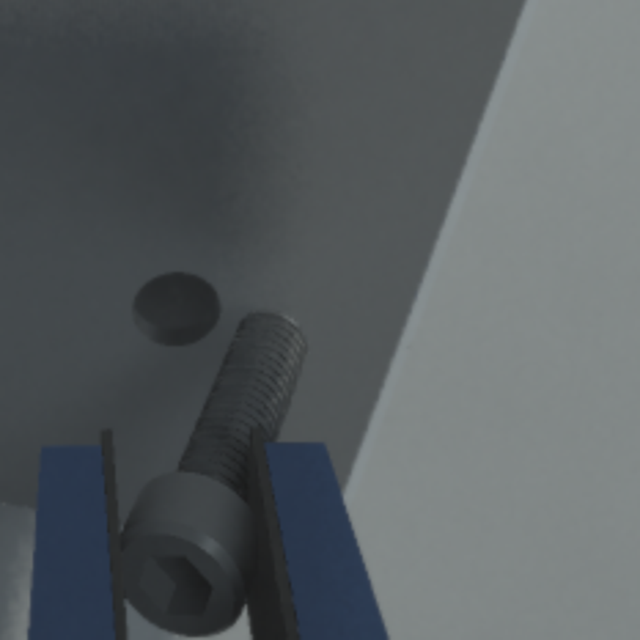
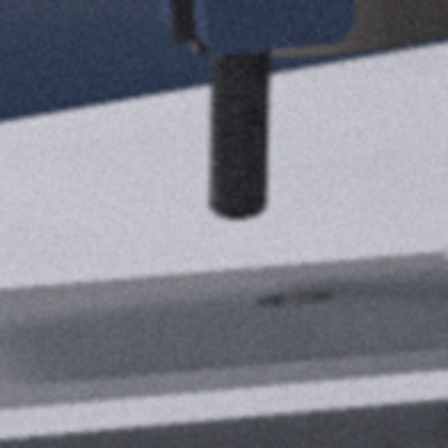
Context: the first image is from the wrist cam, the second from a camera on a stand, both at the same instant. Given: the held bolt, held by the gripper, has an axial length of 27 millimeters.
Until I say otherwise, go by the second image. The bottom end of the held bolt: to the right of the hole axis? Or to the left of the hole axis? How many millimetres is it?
5.0 mm left
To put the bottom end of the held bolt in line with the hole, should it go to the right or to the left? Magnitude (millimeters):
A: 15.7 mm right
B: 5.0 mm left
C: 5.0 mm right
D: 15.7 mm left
C
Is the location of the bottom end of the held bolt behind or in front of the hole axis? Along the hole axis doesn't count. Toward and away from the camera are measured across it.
behind
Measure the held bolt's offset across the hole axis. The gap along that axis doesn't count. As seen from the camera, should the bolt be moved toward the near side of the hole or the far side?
near
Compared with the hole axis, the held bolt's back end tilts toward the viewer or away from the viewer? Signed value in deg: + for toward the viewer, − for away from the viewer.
21.2
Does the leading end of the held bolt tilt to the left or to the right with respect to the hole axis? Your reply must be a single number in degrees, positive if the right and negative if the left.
-4.0
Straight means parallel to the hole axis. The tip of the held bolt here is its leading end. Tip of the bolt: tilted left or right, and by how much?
Left by 4.0°
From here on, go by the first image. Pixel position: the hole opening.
x=176, y=309
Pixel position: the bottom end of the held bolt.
x=273, y=339
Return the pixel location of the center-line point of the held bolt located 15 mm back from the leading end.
x=223, y=464
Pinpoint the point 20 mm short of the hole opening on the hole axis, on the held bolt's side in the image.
x=199, y=483
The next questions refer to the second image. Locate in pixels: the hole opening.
x=295, y=298
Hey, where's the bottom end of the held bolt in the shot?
x=237, y=206
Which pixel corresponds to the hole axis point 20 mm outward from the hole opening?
x=283, y=92
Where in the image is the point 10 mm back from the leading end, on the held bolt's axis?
x=239, y=116
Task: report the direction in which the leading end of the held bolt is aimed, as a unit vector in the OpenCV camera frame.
[-0.07, 0.94, 0.33]
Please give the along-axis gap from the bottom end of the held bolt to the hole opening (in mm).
8.4
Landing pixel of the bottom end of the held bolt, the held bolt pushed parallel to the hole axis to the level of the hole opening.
x=242, y=291
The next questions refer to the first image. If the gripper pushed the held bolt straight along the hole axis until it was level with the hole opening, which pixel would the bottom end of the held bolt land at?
x=260, y=272
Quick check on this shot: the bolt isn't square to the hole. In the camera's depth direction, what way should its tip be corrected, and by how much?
Toward the camera, 4.6°
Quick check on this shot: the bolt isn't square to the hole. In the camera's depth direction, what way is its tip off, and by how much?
Away from the camera, 4.6°
